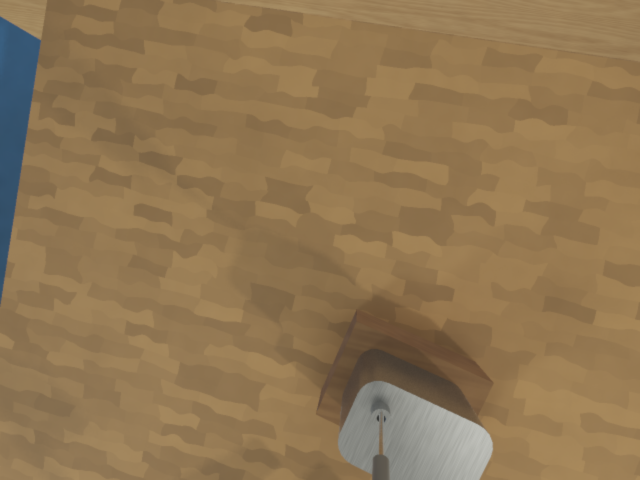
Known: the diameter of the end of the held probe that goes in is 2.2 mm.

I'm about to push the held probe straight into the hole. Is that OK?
Not yet. Swing the held probe's tail end 5 degrees right and 9 degrees to the near side, pivoting on its tip. Shift the held probe 4.5 mm to the far side. Then slide it straight in.
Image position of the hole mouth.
(381, 418)
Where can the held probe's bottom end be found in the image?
(381, 410)
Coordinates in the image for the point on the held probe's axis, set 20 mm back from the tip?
(381, 442)
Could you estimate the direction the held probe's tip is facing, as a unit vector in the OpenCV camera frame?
[0.19, -0.20, 0.96]
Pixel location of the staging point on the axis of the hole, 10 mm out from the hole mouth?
(382, 431)
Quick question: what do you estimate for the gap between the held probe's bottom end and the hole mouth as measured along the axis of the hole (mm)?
0.2
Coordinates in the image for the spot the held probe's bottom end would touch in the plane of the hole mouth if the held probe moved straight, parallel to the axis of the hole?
(381, 409)
